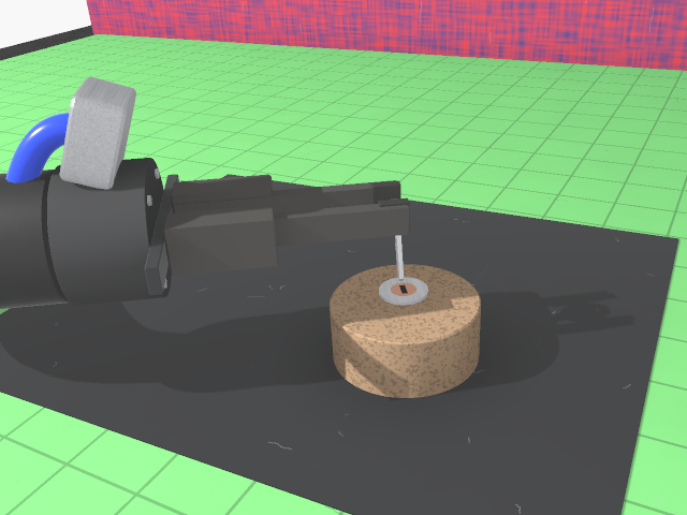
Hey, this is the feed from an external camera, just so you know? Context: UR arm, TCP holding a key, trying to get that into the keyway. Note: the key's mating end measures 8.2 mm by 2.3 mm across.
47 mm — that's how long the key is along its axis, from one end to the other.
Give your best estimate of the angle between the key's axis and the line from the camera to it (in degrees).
61

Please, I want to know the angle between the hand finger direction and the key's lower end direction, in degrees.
87

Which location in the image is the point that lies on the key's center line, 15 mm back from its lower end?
(399, 255)

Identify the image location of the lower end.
(400, 280)

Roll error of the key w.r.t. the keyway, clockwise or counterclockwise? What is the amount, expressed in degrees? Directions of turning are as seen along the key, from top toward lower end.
Can't tell exactly from this view: somewhere between 15 degrees clockwise and 18 degrees counterclockwise. A closer look or another angle would help.

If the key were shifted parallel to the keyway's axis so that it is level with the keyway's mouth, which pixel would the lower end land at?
(400, 289)

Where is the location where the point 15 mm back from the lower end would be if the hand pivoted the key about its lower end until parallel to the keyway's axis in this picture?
(400, 255)

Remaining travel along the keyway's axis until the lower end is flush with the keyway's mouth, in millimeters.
6.1 mm

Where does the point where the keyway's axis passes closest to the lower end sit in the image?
(403, 279)

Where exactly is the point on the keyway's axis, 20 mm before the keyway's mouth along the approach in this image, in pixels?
(402, 257)

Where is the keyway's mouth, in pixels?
(403, 289)

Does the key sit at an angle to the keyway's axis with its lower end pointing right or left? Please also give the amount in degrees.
2 degrees right

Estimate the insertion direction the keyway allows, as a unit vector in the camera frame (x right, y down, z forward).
[0.05, 0.88, 0.48]

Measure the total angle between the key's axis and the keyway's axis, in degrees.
2
